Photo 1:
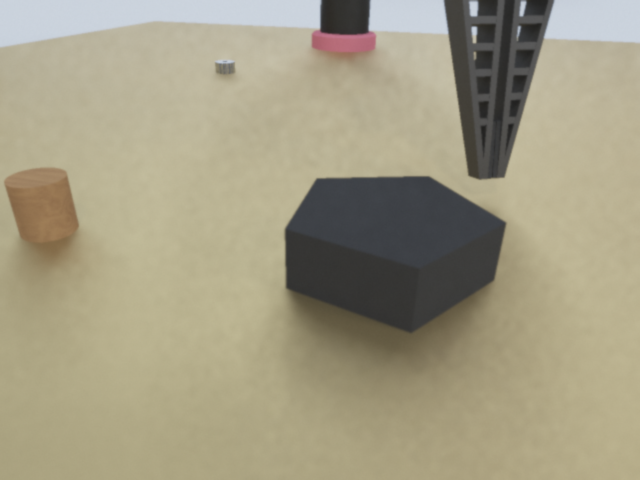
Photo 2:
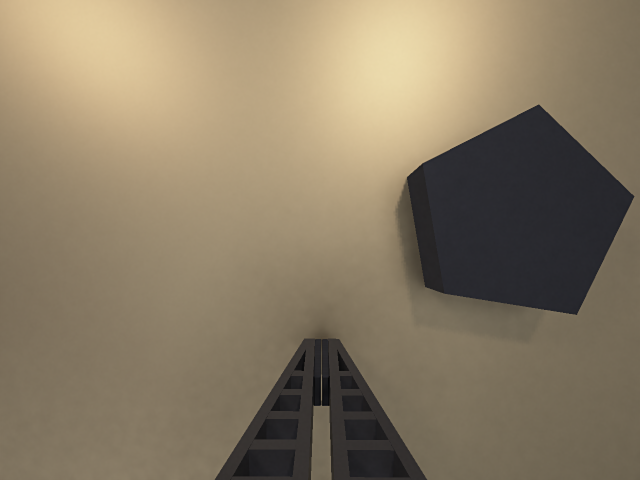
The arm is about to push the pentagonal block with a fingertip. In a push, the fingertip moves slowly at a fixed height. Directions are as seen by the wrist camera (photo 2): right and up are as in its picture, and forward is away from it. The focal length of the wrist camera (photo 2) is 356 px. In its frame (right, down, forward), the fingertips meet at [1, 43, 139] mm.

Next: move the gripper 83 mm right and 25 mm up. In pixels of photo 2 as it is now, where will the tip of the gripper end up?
[534, 287]

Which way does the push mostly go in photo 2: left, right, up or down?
right

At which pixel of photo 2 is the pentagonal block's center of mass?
[506, 217]

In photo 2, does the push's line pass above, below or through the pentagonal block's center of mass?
Below it

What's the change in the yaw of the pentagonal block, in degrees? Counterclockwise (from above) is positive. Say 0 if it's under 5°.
17
